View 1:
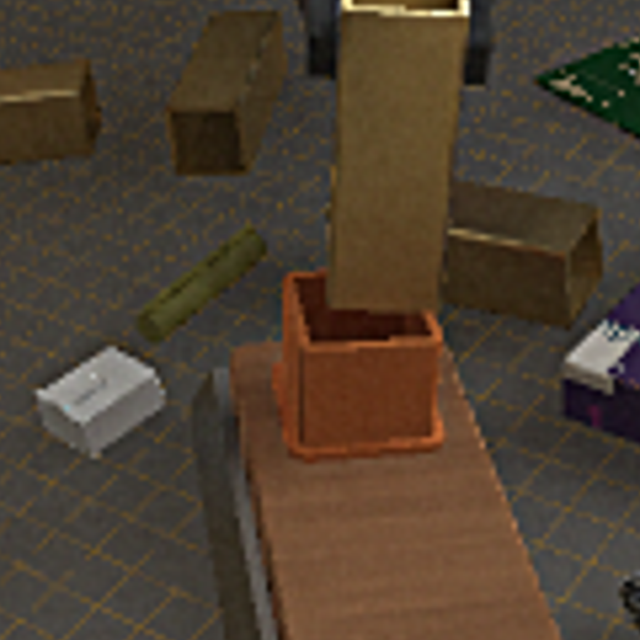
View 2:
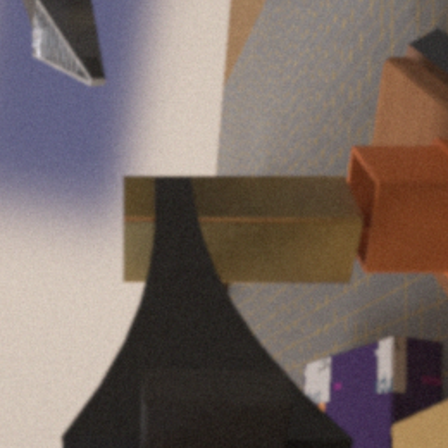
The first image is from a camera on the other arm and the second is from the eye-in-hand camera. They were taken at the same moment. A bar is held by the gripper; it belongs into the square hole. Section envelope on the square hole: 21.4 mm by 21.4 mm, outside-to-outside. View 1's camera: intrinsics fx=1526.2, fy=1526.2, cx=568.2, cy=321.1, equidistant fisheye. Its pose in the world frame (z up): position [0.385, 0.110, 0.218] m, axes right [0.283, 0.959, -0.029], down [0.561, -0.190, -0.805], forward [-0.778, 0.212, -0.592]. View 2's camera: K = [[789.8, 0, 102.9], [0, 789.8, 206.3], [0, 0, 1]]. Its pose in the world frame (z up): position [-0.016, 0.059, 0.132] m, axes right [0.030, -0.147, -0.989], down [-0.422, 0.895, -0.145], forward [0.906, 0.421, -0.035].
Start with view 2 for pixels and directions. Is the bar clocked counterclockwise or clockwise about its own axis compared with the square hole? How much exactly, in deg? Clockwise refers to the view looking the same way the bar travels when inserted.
clockwise, 9.9 deg
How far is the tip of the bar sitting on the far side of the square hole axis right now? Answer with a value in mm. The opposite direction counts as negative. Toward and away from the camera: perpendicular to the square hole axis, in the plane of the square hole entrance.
-1.0
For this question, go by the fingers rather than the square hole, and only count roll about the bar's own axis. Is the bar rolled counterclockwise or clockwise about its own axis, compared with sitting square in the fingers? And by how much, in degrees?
0.0 deg
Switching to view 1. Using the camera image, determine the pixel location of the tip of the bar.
(383, 279)
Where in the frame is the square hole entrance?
(361, 306)
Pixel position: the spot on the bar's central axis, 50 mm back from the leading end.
(402, 20)
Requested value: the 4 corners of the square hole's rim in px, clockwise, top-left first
(293, 277), (408, 270), (433, 337), (310, 345)
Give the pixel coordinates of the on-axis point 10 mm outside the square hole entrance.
(364, 258)
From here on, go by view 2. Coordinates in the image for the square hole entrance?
(358, 207)
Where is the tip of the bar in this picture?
(346, 229)
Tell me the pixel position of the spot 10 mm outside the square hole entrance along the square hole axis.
(318, 207)
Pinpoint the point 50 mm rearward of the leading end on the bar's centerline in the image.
(145, 228)
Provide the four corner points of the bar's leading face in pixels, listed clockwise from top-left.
(344, 173), (363, 220), (349, 286), (332, 237)
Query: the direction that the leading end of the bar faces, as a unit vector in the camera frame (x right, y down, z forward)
[1.00, 0.00, -0.03]
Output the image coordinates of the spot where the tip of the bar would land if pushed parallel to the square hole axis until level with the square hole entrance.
(359, 229)
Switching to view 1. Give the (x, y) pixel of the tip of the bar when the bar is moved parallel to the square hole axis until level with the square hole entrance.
(382, 295)
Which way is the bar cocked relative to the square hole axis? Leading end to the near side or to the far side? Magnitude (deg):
0.0 deg
